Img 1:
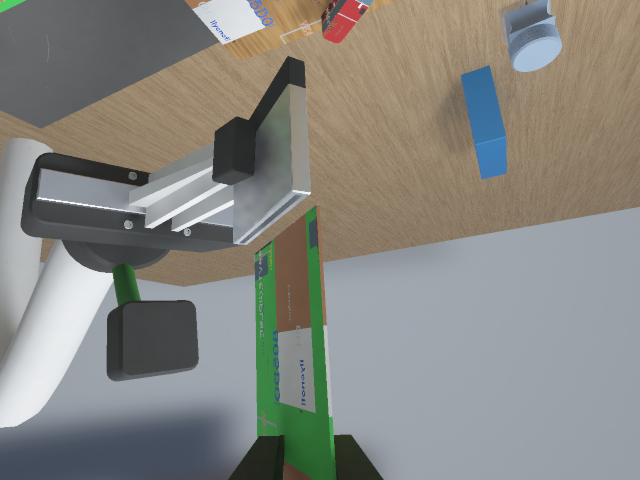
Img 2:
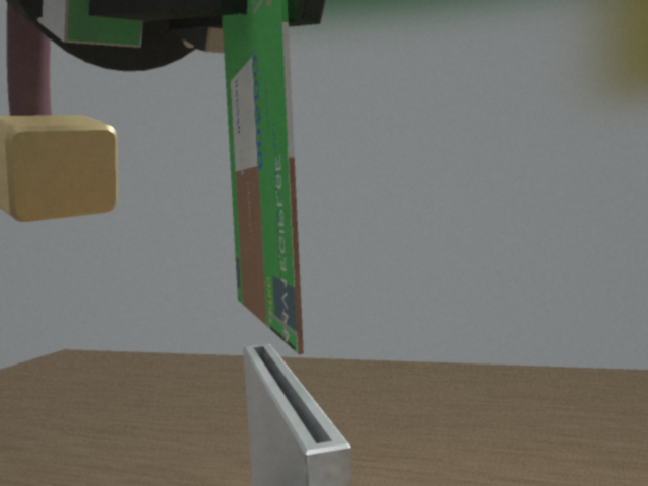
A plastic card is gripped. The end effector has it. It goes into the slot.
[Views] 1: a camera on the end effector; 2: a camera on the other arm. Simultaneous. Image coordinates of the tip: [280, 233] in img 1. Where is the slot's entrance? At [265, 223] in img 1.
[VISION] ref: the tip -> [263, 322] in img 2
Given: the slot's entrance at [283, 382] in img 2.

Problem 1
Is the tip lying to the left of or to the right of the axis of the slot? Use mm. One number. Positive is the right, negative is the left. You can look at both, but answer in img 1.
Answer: 5.0
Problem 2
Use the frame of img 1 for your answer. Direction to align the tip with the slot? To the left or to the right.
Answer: left
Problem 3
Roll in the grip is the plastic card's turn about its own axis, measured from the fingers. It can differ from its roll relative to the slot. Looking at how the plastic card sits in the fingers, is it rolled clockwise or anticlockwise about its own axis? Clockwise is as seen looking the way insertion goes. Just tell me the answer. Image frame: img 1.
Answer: clockwise
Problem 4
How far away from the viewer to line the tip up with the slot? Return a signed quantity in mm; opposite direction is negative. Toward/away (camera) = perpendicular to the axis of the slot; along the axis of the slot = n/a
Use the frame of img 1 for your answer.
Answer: 13.7
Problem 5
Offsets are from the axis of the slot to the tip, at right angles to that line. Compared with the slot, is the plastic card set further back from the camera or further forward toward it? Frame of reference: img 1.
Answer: Further forward
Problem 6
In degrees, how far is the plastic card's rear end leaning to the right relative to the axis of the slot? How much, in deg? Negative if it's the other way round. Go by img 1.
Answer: 0
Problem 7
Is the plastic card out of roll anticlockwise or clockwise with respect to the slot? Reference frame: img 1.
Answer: anticlockwise
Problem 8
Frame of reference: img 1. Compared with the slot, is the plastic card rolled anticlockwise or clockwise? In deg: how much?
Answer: 3° anticlockwise
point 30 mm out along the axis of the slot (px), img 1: [266, 310]
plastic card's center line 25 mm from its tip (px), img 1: [283, 315]
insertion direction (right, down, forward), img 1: [-0.05, -0.96, 0.27]
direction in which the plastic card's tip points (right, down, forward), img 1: [-0.06, -0.96, 0.26]
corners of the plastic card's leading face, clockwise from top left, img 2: [238, 301], [242, 301], [301, 352], [295, 353]
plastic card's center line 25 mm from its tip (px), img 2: [257, 192]
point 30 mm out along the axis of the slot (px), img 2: [272, 208]
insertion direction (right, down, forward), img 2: [0.05, 0.99, 0.09]
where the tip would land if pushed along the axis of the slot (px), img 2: [266, 362]
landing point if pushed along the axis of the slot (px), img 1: [280, 209]
